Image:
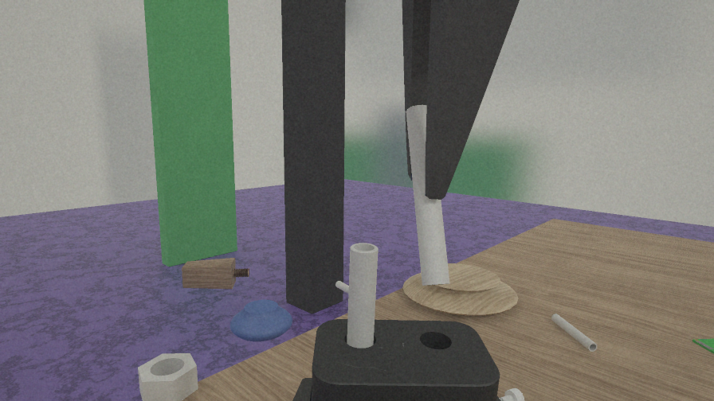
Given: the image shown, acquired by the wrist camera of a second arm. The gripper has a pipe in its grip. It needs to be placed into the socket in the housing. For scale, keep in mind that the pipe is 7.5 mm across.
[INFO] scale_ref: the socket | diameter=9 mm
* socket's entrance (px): (435,340)
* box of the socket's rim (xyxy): [419, 331, 451, 349]
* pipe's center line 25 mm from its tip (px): (427,196)
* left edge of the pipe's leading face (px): (422,285)
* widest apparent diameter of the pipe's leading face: 28 px
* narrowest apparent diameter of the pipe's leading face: 0 px
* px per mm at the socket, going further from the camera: 1.9
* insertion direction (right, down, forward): [-0.04, 0.97, 0.23]
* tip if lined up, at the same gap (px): (440,284)
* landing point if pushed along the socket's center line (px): (431,340)

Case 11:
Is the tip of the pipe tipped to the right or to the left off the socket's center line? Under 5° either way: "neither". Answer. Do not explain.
right

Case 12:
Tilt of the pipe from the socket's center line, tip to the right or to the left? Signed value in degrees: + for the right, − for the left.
+11

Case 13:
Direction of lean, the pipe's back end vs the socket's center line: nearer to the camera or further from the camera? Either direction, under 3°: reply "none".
further

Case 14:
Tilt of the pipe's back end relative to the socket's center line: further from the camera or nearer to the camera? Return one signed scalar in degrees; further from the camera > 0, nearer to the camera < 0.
+25

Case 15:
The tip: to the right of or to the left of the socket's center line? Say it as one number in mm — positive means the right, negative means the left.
-1

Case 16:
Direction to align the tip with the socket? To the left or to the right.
right
